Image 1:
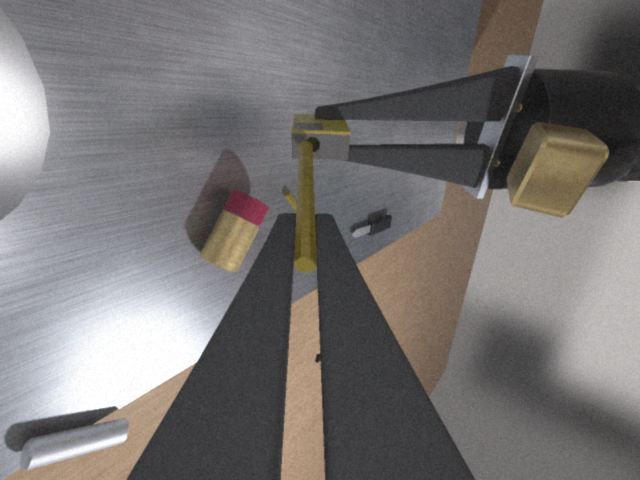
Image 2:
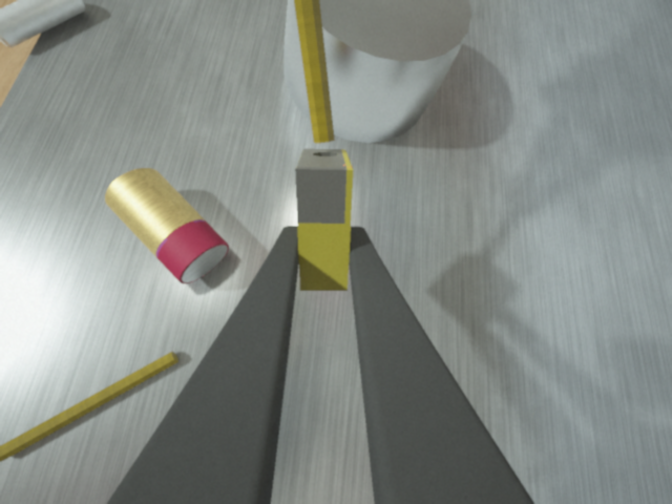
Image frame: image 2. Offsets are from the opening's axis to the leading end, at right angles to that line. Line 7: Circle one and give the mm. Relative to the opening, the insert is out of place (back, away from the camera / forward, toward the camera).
Back, away from the camera, 3.5 mm

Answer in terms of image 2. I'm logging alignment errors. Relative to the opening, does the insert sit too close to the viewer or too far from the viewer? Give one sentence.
It sits too far from the viewer.

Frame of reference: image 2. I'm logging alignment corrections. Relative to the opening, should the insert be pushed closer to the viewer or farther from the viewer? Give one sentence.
It should be pushed closer to the viewer.

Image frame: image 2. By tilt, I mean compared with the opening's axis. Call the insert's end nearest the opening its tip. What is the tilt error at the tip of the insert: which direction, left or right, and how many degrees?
Right, 8°

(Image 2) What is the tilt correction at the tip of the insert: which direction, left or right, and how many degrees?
Left, 8°

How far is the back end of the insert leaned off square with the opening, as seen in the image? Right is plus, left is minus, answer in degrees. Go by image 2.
-8°
